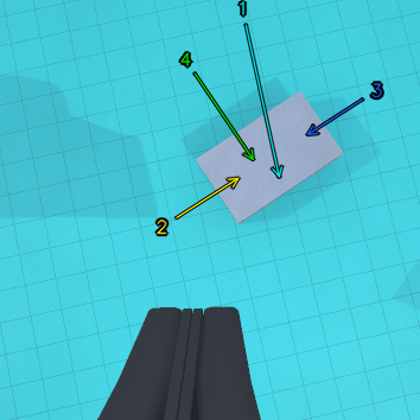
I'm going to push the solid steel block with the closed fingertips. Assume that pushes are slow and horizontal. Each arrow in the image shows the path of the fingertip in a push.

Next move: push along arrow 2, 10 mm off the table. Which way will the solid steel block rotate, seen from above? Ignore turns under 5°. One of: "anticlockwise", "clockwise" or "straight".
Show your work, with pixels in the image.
The push goes from (176, 217) to (238, 178).
In the image, it goes mostly right.
The center of mass is at (268, 160).
The push's line passes through the center of mass.
Pushing right, through the center of mass, slides it with almost no turn.
Answer: straight
